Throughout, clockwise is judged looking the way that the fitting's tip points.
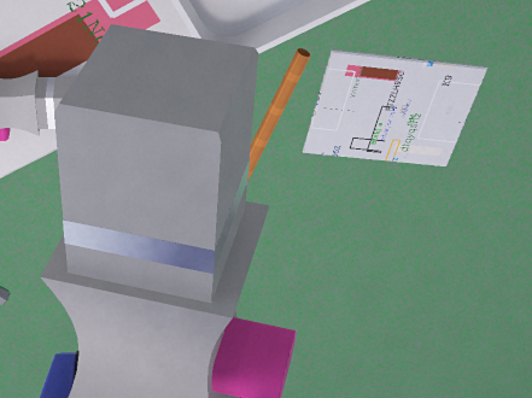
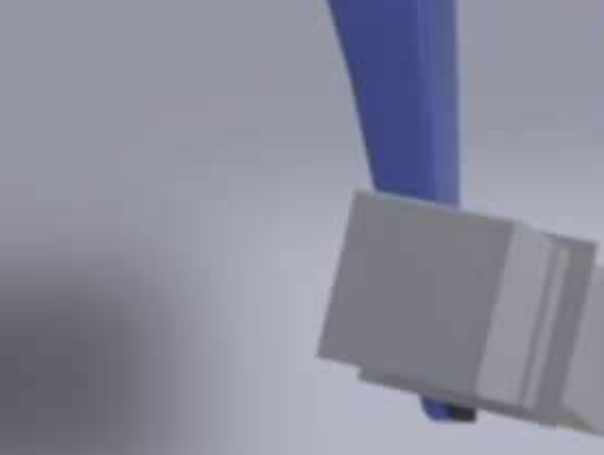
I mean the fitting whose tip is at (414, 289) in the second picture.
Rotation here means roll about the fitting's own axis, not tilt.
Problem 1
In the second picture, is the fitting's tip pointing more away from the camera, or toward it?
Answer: Toward

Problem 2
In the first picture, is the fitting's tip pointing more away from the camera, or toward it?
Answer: Toward

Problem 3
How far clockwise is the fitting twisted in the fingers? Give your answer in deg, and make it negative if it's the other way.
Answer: -16.1

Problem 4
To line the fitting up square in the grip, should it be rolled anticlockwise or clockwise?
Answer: Clockwise
